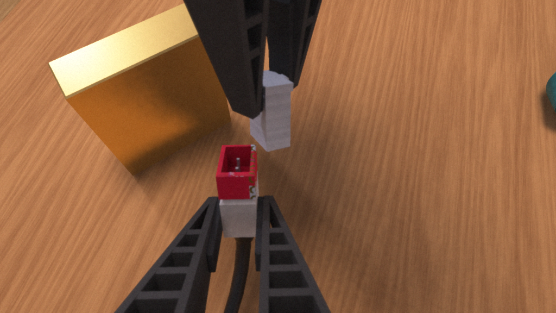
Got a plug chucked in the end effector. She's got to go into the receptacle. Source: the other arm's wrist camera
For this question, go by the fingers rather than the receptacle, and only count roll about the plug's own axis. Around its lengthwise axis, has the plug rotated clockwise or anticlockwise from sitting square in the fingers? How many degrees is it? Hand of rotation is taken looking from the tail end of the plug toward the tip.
clockwise, 28.5°
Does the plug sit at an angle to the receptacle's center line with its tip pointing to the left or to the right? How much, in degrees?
left, 0.7°
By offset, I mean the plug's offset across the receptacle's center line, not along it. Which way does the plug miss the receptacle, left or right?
right
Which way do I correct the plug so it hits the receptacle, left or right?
left
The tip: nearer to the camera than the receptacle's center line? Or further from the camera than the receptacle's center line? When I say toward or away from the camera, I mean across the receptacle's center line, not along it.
further
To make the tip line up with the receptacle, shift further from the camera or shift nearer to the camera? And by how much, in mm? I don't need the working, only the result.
nearer, 3 mm
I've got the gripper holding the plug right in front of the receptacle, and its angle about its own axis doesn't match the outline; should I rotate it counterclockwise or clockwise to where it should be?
Rotate it 24.1° clockwise.
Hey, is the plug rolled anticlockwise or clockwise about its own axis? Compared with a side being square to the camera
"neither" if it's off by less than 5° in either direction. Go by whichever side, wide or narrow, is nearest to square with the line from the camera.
anticlockwise
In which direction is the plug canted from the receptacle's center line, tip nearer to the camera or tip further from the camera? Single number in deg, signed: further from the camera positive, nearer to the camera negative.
-5.6
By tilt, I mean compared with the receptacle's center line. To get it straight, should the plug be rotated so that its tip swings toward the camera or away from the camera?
Away from the camera
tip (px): (269, 141)
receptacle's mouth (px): (237, 158)
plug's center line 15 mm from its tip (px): (268, 87)
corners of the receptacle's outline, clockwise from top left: (225, 146), (251, 146), (249, 171), (220, 172)
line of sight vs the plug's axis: 63.5°
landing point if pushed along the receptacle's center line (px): (269, 150)
